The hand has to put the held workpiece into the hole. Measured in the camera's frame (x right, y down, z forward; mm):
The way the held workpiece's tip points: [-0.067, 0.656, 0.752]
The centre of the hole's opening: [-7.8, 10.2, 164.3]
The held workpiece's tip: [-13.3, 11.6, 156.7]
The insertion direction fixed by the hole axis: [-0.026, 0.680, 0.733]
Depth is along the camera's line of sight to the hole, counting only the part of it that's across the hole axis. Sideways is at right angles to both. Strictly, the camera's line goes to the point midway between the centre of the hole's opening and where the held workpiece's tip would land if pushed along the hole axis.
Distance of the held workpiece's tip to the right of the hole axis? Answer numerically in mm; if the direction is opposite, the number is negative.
-6
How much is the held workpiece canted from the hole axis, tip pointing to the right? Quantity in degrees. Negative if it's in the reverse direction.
-2
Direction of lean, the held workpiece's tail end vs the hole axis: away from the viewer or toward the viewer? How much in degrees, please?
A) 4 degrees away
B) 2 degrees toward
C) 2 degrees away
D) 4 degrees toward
B
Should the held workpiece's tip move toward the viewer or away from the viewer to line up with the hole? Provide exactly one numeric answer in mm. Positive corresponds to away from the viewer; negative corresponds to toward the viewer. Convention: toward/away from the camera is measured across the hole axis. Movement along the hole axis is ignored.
6
